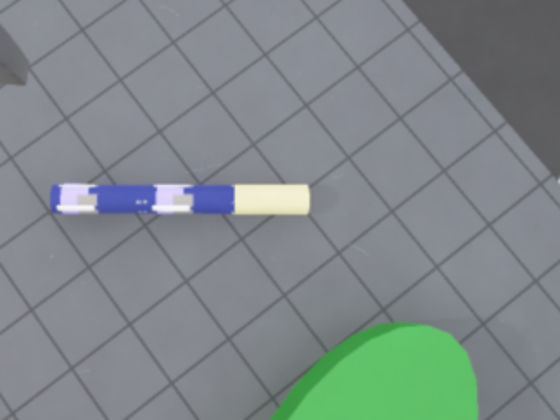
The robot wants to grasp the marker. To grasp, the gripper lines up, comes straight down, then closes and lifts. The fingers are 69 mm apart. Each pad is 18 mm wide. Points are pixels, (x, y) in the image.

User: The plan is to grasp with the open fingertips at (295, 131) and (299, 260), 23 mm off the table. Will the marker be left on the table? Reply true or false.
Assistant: true
